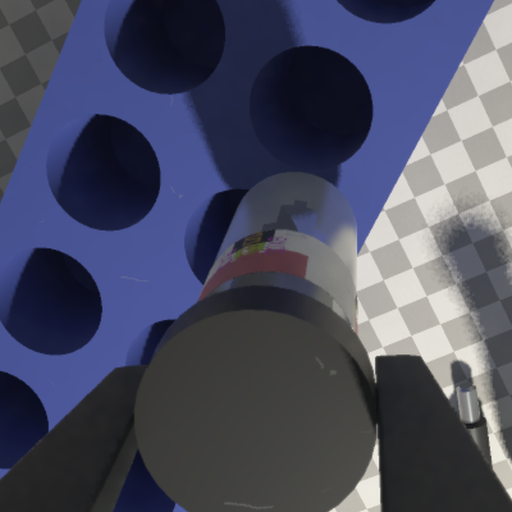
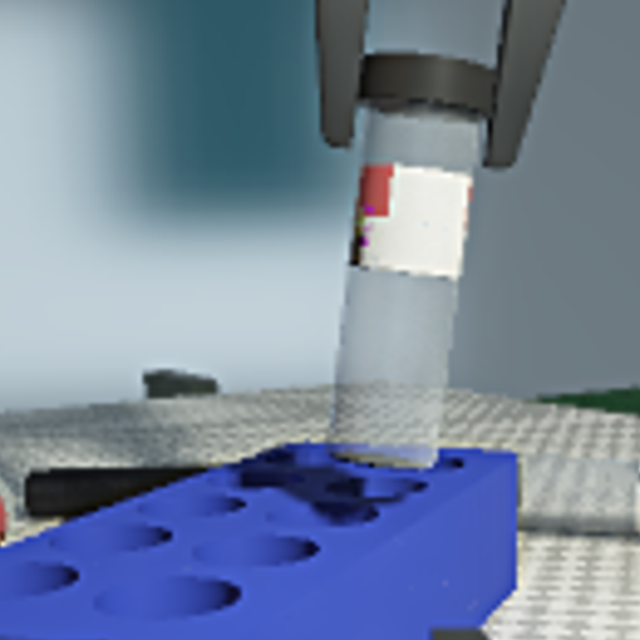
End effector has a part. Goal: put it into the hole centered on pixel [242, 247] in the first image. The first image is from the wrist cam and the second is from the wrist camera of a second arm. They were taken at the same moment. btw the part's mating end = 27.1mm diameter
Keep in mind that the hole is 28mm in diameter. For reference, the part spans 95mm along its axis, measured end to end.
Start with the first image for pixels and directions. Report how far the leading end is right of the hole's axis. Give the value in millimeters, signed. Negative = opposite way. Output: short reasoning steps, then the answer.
Leading end at [295, 231], hole at [242, 247]
Gap along the axis ≈ 11.6 mm
Pushed straight in, it lands at [305, 217]
Its miss has a component of 63.4 px right
Scale that way ≈ 4.25 px/mm
Offset = 63.4 / 4.25 = 14.9 mm
Answer: +14.9

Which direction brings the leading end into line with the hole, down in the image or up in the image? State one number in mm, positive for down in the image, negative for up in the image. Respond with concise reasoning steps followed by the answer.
Leading end at [295, 231], hole at [242, 247]
Gap along the axis ≈ 11.6 mm
Pushed straight in, it lands at [305, 217]
Its miss has a component of 32.9 px up in the image
Scale that way ≈ 4.16 px/mm
Offset = 32.9 / 4.16 = 7.9 mm
Answer: +7.9

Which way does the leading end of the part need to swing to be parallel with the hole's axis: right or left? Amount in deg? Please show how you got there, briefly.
Leading end at [295, 231]
50 mm back along its center line: [279, 310]
If it were straight, that would be at [239, 312]
The difference has a component of 39.6 px right
At about 5.63 px/mm, that's 39.6 / 5.63 = 7.0 mm
Its rear end leans asin(7.0 / 50) = 8° that way, so its leading end points left
Answer: Right, 8°

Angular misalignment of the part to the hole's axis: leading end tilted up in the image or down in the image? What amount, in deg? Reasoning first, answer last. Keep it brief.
Leading end at [295, 231]
50 mm back along its center line: [279, 310]
If it were straight, that would be at [239, 312]
The difference has a component of 3.6 px up in the image
At about 5.4 px/mm, that's 3.6 / 5.4 = 0.7 mm
Its rear end leans asin(0.7 / 50) = 1° that way, so its leading end points down in the image
Answer: Down, 1°

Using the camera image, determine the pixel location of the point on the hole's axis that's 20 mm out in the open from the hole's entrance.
[219, 274]

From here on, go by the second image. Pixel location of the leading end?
[379, 460]

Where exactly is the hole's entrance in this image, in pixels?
[323, 514]

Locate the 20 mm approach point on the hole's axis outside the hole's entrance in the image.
[320, 433]

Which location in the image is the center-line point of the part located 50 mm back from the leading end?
[404, 258]

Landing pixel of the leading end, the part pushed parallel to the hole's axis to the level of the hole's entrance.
[380, 505]
